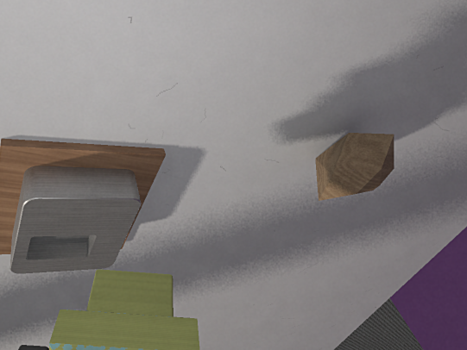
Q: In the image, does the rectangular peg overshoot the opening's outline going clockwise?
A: No.
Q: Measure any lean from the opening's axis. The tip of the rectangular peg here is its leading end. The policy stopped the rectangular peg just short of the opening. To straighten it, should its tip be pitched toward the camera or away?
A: Its tip should be pitched toward the camera.
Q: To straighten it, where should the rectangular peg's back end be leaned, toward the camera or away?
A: It should be leaned away from the camera.
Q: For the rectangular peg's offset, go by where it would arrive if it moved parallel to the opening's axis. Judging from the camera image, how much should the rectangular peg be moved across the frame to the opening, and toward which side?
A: 24 mm toward the left
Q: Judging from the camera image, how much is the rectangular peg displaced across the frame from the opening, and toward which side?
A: 24 mm toward the right
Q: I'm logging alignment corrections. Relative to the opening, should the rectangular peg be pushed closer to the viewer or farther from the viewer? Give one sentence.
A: It should be pushed farther from the viewer.
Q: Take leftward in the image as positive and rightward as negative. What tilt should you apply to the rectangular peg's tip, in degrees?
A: 14°
